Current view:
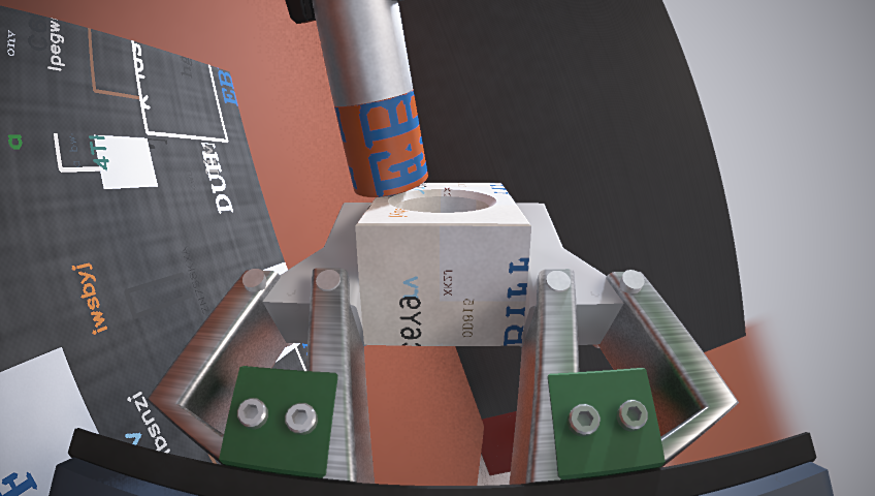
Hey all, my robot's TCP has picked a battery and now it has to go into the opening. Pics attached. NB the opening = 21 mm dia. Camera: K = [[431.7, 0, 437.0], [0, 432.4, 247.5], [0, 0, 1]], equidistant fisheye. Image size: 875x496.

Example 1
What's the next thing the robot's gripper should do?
Swing the battery's tail end 9.2° right and 9.8° farther from the camera, pivoting on its leading end. Move the battery 11.8 mm right and 10.1 mm closer to the camera. Then guide it straight in.
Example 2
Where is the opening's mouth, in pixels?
(442, 199)
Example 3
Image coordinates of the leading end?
(391, 182)
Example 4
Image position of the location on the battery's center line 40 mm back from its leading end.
(357, 17)
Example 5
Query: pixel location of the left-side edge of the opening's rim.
(394, 200)
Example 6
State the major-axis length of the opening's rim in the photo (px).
95 px
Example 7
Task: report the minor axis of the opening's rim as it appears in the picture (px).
21 px
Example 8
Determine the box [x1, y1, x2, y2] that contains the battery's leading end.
[354, 169, 428, 198]
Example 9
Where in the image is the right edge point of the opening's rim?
(489, 199)
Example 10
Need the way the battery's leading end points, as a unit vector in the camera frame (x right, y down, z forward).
[0.15, 0.86, 0.48]
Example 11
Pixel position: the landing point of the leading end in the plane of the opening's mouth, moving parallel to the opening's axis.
(391, 191)
